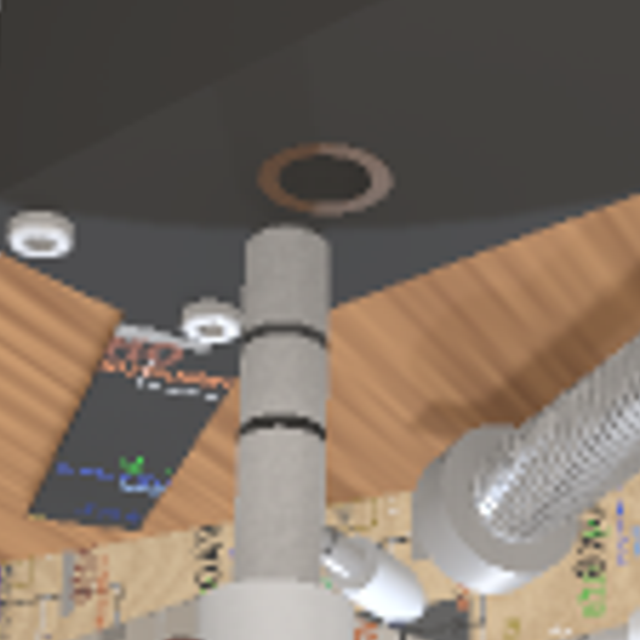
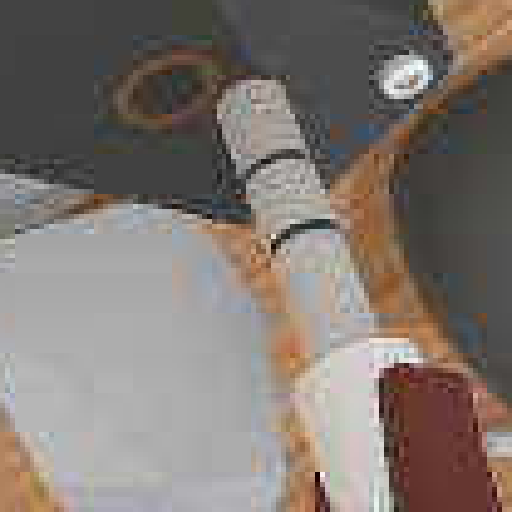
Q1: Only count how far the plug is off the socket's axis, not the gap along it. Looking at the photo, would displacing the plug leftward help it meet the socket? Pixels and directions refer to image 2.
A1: Yes

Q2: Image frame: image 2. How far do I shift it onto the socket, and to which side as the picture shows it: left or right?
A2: 6.3 mm to the left

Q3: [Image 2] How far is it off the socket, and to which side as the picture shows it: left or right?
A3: 6.3 mm to the right

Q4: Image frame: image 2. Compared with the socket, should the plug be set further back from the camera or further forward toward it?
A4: Further forward

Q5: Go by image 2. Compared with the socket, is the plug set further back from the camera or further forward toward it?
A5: Further back

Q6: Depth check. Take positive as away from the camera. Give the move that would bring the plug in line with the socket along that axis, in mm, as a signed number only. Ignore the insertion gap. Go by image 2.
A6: -3.2
